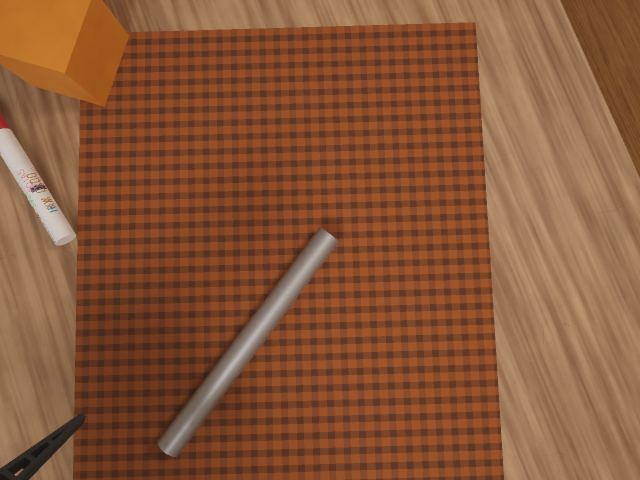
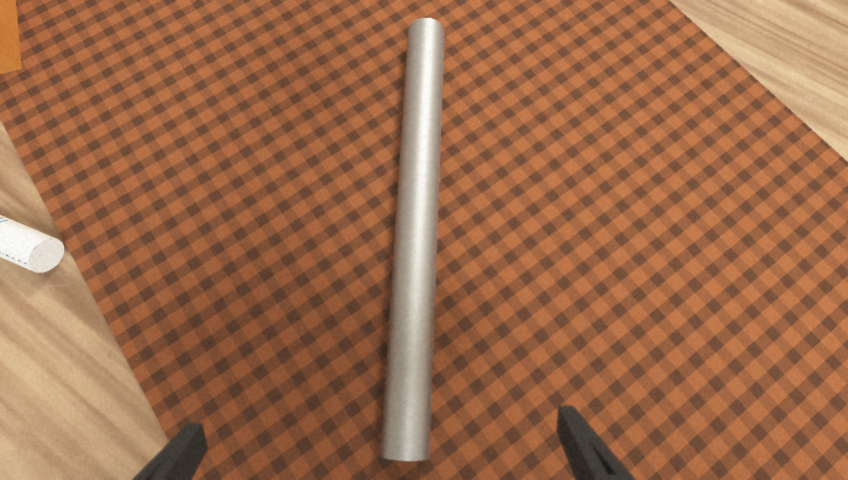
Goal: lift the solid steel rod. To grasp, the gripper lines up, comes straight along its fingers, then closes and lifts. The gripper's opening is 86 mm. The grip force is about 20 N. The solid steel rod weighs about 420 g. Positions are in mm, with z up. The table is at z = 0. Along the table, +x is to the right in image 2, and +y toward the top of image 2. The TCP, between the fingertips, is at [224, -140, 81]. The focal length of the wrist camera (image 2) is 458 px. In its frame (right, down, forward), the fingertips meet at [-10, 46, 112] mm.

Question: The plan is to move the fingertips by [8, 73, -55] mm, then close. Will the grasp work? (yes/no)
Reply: no

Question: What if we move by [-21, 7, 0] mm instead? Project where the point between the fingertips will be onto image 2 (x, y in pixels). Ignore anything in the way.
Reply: [299, 398]
